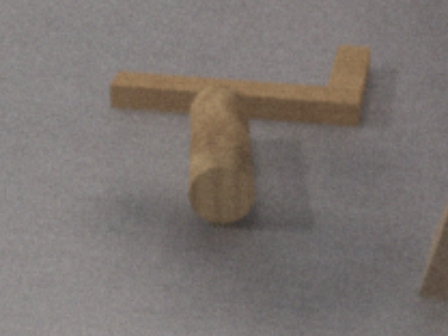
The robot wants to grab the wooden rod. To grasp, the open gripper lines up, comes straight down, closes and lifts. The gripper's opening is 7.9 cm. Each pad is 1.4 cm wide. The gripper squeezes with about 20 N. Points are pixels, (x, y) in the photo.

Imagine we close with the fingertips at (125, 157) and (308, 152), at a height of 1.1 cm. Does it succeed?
Yes.
